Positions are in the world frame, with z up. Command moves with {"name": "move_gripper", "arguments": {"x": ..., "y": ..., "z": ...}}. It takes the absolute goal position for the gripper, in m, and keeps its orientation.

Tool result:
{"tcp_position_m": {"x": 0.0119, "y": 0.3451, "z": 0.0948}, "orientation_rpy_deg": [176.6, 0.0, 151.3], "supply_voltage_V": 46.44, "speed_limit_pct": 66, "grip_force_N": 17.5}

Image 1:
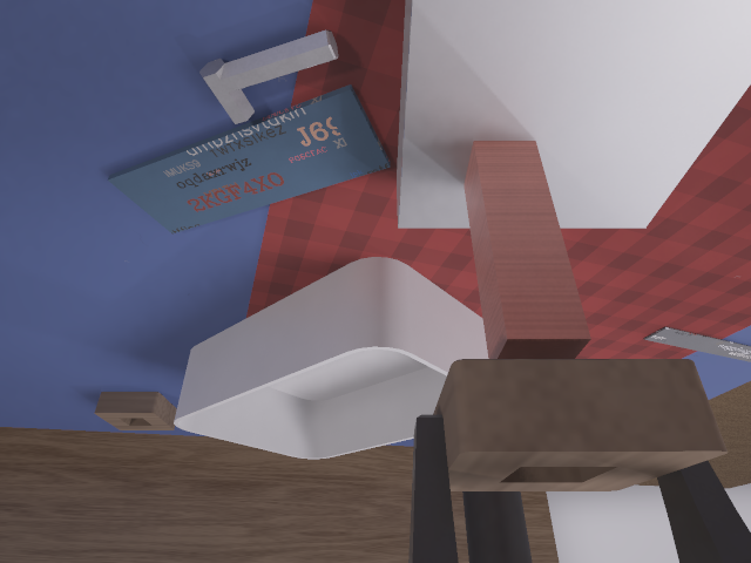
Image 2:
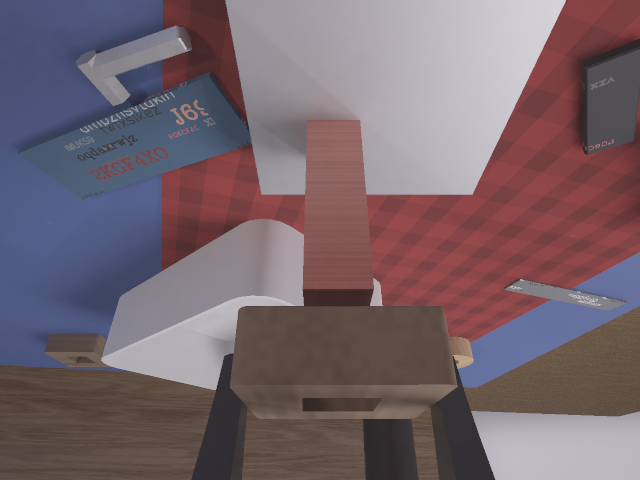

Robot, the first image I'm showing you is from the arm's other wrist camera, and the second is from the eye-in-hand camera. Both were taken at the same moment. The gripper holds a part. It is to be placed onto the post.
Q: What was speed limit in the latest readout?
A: 66%
